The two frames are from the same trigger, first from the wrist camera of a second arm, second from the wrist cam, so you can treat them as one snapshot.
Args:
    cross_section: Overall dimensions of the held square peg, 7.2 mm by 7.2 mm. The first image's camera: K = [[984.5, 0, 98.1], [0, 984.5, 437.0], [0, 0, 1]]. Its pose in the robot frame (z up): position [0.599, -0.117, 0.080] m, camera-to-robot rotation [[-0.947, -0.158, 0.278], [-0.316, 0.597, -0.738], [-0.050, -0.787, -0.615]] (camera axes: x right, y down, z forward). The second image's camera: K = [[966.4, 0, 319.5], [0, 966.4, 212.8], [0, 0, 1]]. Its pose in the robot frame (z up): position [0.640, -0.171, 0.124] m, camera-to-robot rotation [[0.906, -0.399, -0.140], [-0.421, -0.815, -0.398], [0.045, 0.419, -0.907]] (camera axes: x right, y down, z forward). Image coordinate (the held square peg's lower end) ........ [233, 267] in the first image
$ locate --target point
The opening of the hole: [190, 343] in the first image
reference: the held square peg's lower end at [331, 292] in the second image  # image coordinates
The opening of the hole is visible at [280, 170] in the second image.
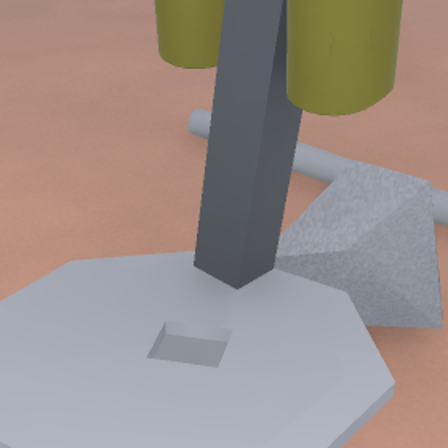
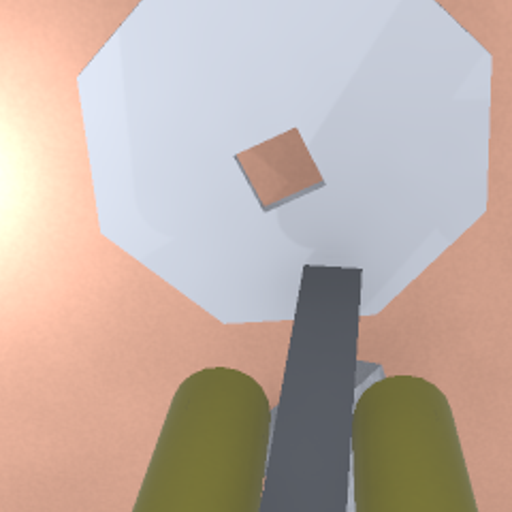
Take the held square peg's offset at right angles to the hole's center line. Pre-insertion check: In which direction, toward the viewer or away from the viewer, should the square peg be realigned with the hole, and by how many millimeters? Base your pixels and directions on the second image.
Toward the viewer, 16.3 mm

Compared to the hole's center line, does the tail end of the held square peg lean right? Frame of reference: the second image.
no

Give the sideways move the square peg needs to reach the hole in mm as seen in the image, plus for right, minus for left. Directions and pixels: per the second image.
-5.1 mm

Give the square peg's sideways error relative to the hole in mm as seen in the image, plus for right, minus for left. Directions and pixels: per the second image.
+5.1 mm

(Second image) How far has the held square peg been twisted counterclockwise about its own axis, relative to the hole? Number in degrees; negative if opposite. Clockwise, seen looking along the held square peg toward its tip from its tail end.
-27

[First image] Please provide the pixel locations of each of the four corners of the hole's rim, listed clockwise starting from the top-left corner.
[165, 320], [233, 329], [217, 367], [146, 357]

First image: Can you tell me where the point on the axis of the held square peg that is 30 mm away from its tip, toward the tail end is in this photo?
[270, 24]

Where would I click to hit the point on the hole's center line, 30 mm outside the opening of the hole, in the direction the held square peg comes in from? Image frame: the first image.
[193, 77]

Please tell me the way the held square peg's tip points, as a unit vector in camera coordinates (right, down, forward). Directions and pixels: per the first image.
[-0.04, 0.74, 0.67]

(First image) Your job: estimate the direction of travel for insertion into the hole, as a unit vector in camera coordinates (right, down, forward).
[0.05, 0.79, 0.62]

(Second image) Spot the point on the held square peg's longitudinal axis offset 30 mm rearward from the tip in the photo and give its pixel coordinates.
[313, 447]

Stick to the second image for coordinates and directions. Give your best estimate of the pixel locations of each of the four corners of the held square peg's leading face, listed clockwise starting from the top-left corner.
[303, 264], [362, 268], [359, 319], [302, 315]

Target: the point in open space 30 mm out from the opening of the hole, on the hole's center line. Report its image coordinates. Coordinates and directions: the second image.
[282, 297]

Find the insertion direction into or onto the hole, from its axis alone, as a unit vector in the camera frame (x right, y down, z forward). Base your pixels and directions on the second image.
[-0.04, -0.42, 0.91]

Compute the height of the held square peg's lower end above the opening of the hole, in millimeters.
0.9 mm

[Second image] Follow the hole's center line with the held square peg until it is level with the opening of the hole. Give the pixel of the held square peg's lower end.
[331, 288]

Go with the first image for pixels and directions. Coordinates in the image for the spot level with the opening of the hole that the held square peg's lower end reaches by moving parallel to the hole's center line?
[233, 273]

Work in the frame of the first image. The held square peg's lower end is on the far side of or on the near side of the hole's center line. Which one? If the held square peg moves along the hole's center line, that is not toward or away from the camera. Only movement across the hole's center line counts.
far side

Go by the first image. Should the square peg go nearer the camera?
Yes

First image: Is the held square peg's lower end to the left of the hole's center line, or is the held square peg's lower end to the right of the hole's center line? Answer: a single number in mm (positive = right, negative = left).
4.9

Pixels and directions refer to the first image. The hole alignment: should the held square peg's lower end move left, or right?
left
